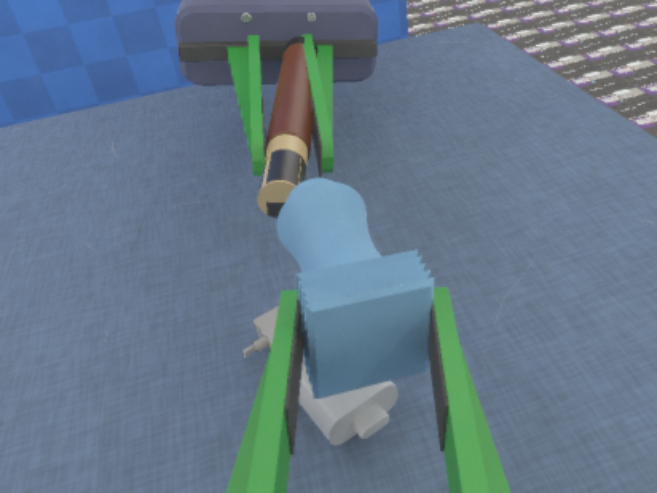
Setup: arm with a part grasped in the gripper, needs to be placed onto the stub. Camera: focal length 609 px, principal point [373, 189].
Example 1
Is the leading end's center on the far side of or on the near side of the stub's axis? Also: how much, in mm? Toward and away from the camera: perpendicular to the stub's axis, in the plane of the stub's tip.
4.2 mm to the near side

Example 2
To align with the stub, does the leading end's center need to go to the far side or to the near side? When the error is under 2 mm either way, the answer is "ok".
far side

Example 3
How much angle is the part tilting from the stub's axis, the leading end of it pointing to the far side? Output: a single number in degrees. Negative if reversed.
4

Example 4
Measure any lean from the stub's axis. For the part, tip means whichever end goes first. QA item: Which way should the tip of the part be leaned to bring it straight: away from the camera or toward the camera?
The tip should be leaned 4° toward the camera.

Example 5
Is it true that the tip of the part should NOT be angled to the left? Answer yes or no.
yes

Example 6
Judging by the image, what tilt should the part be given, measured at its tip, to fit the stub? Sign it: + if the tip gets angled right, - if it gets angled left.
14°

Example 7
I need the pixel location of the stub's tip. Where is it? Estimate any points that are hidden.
[280, 200]

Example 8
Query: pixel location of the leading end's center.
[315, 203]

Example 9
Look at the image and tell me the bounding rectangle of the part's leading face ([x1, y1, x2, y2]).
[285, 177, 343, 227]

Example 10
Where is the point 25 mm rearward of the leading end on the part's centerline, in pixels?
[332, 245]

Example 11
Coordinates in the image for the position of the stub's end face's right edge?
[303, 202]

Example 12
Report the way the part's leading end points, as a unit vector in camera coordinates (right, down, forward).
[-0.30, -0.51, 0.80]

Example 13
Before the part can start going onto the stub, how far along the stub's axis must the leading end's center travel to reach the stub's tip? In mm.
5.3 mm

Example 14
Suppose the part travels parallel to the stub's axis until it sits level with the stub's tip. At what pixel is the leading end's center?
[315, 194]
